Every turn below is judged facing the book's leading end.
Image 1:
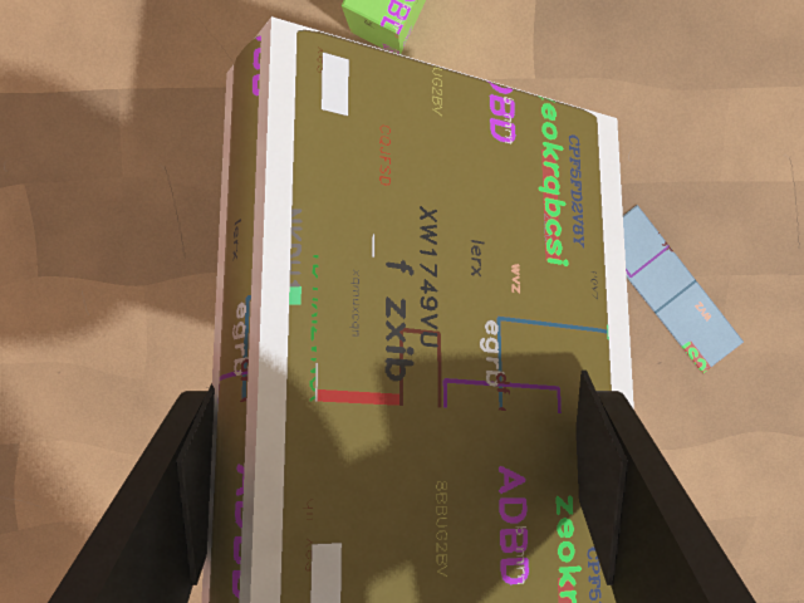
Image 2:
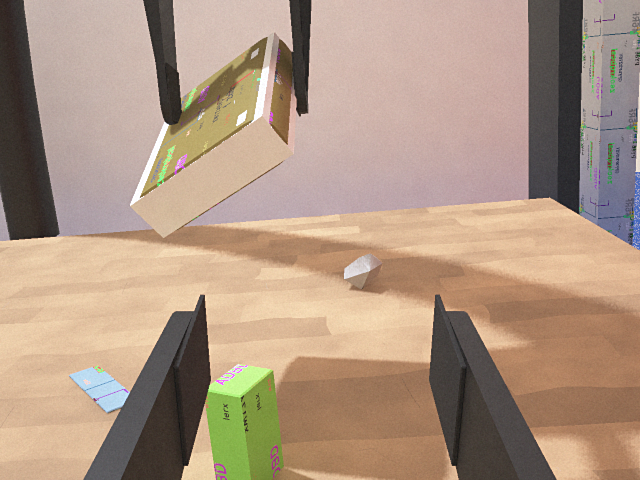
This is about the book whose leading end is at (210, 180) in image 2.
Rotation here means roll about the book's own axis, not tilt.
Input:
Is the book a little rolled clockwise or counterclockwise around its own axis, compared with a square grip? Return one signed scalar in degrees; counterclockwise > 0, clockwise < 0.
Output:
+30

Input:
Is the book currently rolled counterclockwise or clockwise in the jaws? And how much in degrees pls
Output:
30° counterclockwise
